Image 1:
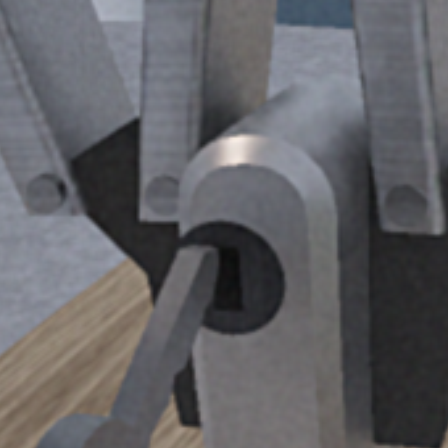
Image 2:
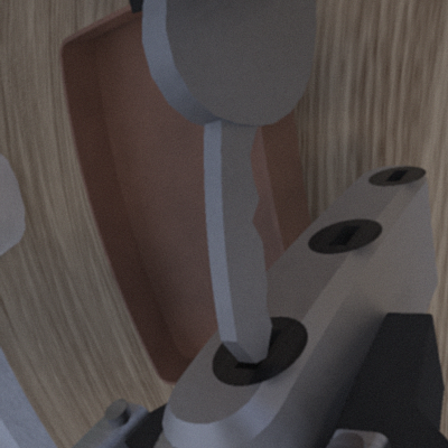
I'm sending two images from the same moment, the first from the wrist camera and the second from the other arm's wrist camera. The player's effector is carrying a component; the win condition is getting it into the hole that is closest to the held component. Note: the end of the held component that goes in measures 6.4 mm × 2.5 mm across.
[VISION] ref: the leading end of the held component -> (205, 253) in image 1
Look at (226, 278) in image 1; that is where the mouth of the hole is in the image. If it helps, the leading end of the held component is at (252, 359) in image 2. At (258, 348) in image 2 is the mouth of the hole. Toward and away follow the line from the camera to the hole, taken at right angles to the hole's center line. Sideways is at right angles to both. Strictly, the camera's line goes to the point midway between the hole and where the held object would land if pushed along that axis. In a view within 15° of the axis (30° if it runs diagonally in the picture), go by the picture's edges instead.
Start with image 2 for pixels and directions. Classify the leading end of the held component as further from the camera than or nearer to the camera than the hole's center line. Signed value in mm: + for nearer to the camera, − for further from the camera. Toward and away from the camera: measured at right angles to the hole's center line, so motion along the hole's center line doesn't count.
+3.2
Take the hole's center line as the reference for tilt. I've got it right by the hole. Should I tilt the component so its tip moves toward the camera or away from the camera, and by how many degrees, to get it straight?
Tip away from the camera, 17°
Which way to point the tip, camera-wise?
Away from the camera.
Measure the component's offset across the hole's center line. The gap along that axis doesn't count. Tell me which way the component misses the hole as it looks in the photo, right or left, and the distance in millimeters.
Left, 1.1 millimeters
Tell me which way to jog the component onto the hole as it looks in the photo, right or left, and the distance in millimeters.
Right, 1.1 millimeters
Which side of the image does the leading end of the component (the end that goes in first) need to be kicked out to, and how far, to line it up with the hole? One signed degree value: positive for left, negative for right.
-13°
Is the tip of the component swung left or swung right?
It's swung left.
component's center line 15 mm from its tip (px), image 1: (157, 370)
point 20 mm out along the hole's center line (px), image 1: (142, 373)
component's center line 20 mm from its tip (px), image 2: (233, 167)
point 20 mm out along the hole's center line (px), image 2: (203, 182)
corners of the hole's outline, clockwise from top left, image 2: (261, 329), (282, 330), (256, 370), (234, 368)
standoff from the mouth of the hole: 1.2 mm
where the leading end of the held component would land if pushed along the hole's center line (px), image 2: (256, 367)
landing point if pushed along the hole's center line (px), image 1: (210, 248)
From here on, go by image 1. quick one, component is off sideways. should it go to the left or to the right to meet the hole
to the right
